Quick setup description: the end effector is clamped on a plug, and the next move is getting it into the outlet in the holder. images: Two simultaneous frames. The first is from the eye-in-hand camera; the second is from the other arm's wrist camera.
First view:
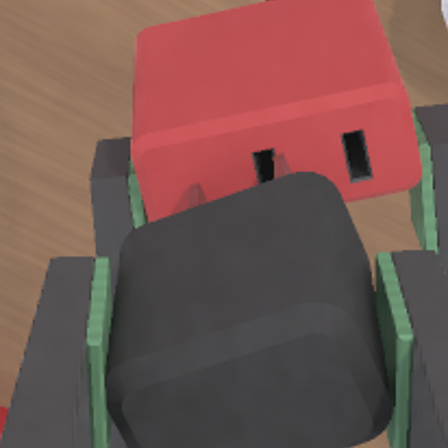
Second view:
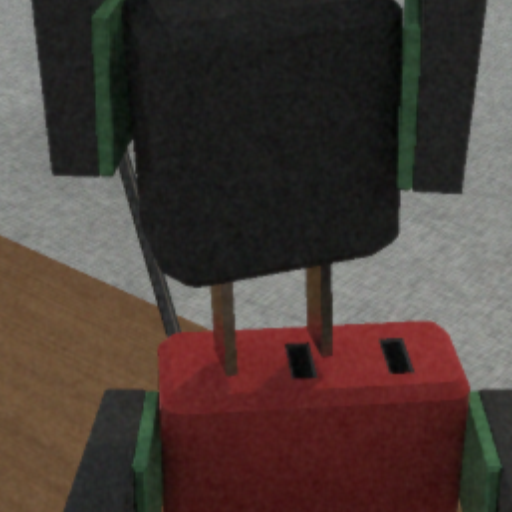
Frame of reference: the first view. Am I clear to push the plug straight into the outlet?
Not yet. Swing the plug's tail end 3° to the right, pivoting on its tip. Turn it 10° clockwise, as seen from its tail end. Move the plug 9.9 mm to the right and 0.9 mm nearer to the camera. Then slide it straight in.
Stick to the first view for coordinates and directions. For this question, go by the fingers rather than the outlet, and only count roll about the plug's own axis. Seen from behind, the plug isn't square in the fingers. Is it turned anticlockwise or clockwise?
anticlockwise
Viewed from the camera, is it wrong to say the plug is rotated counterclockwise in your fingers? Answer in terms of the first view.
No
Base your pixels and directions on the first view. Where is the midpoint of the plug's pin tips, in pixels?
(244, 186)
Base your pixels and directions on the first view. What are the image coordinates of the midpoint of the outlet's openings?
(312, 165)
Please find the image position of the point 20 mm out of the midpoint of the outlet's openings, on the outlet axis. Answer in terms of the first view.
(327, 240)
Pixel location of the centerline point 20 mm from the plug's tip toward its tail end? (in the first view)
(245, 264)
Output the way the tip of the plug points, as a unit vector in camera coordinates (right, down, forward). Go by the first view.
[0.05, -0.40, 0.91]
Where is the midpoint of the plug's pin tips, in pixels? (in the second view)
(273, 354)
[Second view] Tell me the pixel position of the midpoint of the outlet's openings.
(348, 358)
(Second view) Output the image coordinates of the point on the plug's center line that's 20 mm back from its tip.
(267, 219)
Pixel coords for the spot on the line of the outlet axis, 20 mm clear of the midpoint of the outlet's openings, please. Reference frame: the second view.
(355, 224)
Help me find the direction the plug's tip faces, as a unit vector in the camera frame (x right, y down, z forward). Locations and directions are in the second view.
[0.04, 0.88, 0.47]
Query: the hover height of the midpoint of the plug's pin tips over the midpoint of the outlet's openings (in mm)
1.3 mm
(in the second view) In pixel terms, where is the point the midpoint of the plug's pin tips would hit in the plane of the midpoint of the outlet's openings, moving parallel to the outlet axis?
(273, 363)
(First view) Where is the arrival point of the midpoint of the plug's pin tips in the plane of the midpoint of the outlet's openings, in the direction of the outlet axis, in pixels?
(243, 181)
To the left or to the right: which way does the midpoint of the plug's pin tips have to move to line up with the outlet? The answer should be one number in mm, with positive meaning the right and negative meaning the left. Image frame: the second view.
+9.8
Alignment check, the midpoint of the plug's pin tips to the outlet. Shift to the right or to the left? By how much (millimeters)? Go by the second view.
Right, 9.8 mm
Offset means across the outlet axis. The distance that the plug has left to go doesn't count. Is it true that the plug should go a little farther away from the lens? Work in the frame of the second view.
Yes
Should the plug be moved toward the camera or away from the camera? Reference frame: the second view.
away from the camera
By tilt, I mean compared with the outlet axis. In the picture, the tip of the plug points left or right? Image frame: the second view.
right
